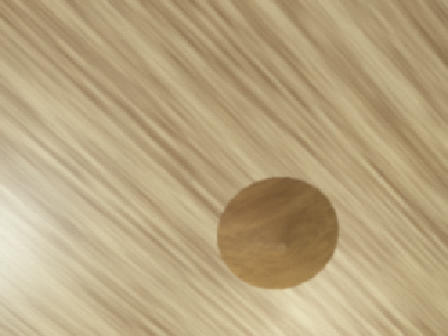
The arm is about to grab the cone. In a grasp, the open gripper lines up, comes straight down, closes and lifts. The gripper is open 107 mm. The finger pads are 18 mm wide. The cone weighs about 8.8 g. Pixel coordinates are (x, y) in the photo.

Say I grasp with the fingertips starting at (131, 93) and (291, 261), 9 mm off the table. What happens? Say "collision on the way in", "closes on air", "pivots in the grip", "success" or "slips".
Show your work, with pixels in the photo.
Way in: a finger hits the cone at (294, 260).
Answer: collision on the way in
